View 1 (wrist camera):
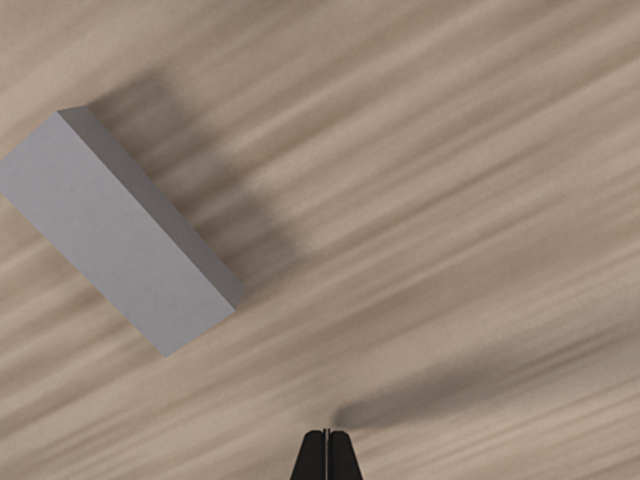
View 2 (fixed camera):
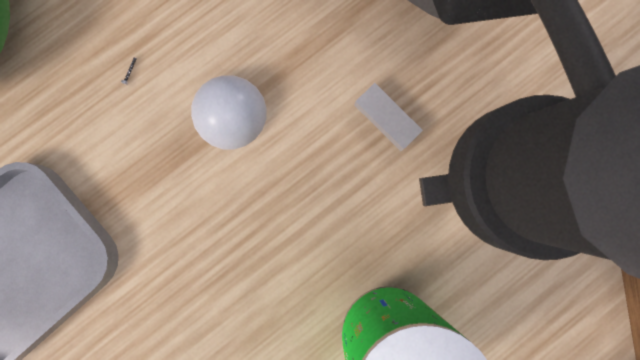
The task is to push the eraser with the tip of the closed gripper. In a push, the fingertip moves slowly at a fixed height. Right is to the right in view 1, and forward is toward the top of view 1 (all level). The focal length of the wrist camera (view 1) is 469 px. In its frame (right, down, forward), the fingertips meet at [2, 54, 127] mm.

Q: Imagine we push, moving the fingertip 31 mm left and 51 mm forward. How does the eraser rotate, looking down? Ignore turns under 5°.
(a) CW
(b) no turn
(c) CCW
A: c
